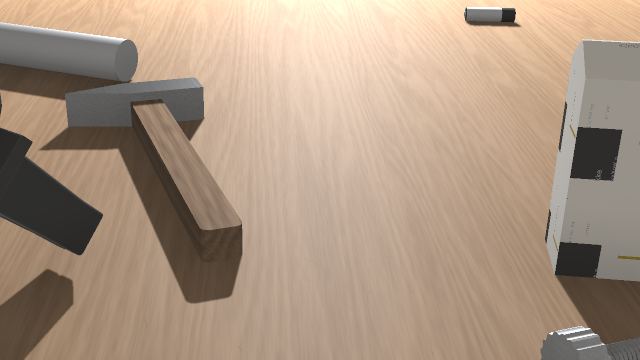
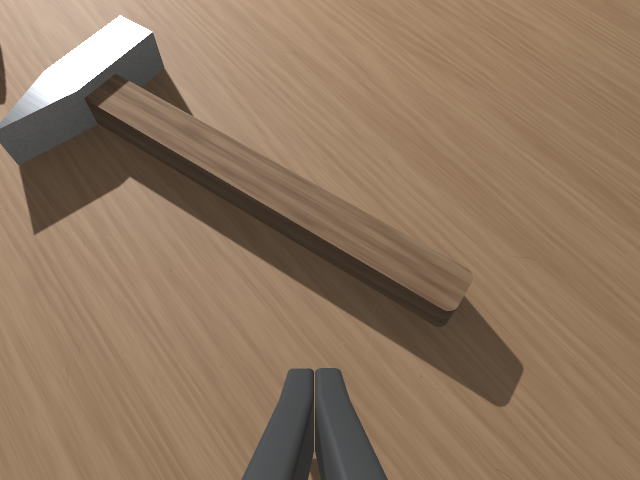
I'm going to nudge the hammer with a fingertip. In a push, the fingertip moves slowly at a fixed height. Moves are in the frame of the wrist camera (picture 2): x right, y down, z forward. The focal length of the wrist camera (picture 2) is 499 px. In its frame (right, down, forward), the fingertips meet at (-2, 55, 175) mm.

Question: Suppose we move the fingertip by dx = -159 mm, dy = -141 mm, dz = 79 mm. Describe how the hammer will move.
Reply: It slides, and turns clockwise by about 55° (seen from above).

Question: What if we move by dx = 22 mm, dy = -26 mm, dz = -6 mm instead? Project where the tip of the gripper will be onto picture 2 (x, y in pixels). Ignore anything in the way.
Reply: (377, 325)

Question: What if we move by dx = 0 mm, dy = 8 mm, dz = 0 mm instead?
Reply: (314, 418)

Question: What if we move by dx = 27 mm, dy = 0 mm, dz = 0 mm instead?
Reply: (391, 396)
